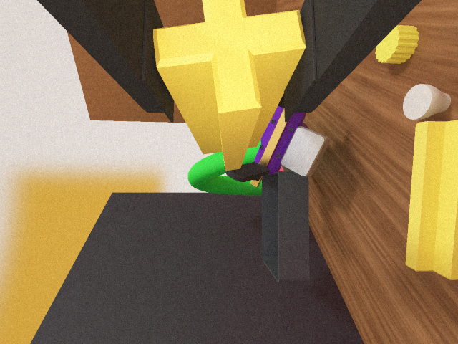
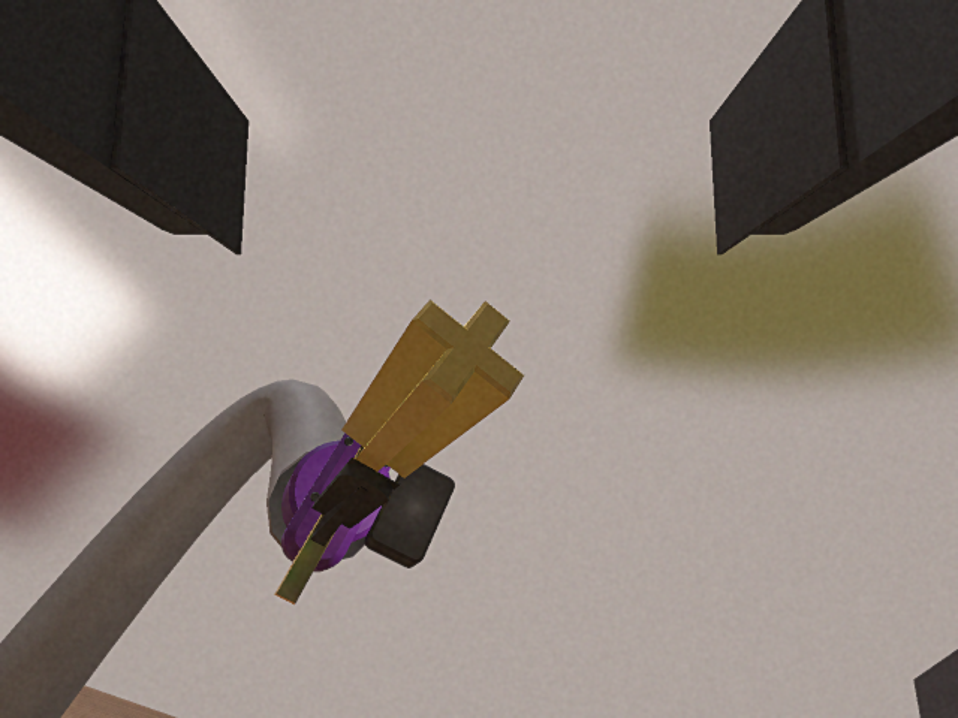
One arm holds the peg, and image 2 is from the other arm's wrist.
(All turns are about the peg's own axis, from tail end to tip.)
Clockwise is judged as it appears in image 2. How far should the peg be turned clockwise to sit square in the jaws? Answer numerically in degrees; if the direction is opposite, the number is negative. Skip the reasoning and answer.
-8
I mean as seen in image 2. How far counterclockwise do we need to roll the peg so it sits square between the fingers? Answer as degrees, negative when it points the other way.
8
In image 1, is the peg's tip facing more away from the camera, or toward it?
Away
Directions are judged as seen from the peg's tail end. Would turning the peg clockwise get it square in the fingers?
Yes
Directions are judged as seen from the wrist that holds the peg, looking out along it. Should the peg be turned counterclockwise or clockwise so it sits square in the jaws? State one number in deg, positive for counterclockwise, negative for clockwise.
-8
